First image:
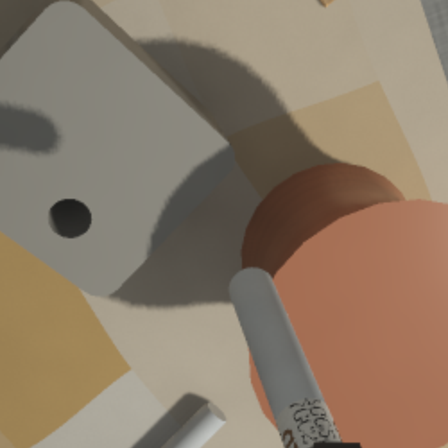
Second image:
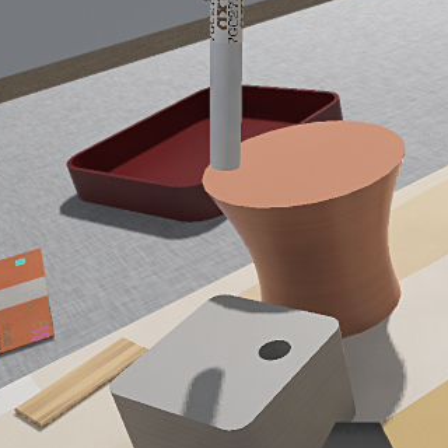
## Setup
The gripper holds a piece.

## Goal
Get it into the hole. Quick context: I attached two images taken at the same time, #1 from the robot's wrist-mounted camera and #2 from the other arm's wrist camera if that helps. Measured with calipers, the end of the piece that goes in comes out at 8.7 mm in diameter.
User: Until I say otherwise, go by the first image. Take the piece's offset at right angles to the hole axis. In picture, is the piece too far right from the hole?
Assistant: Yes

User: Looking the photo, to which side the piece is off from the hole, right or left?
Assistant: Right

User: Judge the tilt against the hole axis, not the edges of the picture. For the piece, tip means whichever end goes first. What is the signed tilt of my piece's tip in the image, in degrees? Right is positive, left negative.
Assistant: -2.3°

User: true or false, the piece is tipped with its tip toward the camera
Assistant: true

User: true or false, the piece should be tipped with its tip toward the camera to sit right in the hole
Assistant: false

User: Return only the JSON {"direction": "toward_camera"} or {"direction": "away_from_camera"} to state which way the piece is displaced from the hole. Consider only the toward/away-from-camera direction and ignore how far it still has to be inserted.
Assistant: {"direction": "away_from_camera"}

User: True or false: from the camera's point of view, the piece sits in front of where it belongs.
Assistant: False

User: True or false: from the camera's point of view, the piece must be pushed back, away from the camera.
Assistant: False
